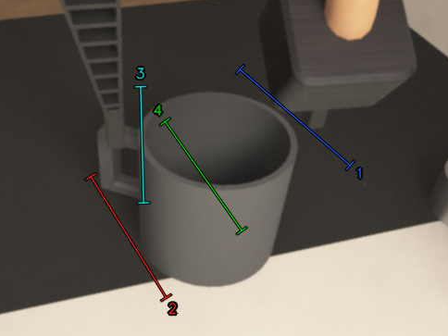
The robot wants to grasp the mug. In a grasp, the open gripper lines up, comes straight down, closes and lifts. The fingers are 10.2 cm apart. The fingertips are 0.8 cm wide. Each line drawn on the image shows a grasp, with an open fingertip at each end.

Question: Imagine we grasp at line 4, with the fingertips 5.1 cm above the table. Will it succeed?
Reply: Yes.
